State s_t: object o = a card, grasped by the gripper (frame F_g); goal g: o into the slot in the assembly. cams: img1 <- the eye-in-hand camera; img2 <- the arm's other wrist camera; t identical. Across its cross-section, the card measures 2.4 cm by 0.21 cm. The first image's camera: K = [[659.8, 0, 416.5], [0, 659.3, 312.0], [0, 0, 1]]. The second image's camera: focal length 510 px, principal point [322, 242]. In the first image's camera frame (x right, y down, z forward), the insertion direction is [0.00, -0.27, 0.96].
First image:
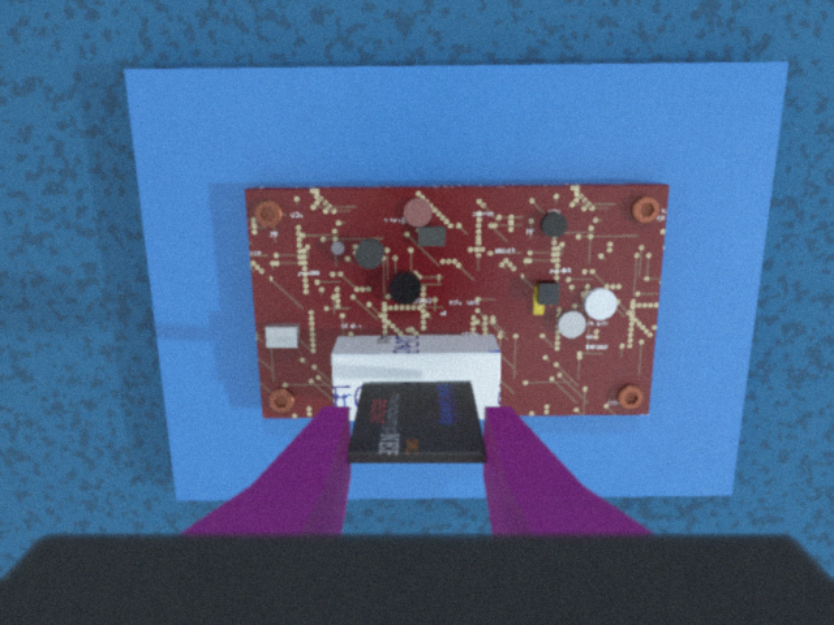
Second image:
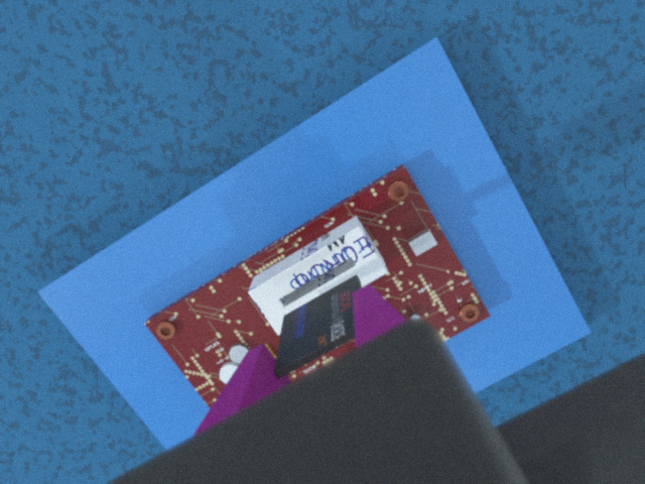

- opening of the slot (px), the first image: [416, 387]
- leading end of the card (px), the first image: [417, 388]
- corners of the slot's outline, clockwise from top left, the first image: [362, 382], [470, 381], [470, 393], [362, 394]
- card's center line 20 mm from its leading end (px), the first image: [417, 428]
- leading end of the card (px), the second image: [321, 297]
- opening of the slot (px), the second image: [317, 282]
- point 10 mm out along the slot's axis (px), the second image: [317, 295]
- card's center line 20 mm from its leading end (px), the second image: [321, 328]
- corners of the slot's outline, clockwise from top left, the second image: [279, 299], [351, 257], [356, 265], [284, 307]
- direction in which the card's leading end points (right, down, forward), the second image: [0.00, -0.27, 0.96]
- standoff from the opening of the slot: 6.4 mm
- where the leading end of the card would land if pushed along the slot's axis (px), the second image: [321, 289]
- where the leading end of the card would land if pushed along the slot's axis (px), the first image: [417, 377]

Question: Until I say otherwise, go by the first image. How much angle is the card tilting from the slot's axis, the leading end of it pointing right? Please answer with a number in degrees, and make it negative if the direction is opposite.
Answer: 0

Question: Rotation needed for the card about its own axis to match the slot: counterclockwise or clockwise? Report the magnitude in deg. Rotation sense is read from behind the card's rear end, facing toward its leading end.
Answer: 1° counterclockwise

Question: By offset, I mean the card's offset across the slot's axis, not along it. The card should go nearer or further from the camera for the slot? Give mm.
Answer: Further, 2.5 mm.

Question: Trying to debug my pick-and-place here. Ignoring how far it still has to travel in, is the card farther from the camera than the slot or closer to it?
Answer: Closer

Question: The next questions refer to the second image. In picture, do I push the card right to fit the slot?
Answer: No

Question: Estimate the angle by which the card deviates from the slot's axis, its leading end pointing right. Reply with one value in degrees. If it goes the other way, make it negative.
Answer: 0
